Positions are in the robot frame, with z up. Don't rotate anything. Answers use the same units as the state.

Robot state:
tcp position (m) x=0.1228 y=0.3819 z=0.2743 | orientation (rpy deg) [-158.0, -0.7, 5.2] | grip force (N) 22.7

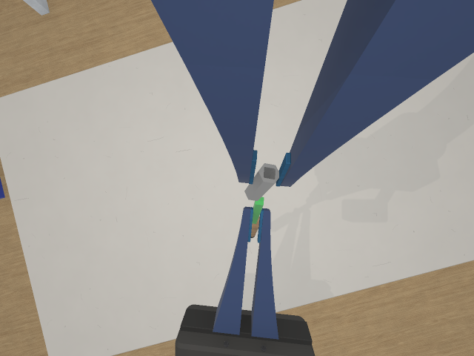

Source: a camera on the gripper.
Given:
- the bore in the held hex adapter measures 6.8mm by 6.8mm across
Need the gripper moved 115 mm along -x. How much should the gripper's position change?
x=-0.1150 y=0.0000 z=0.0000
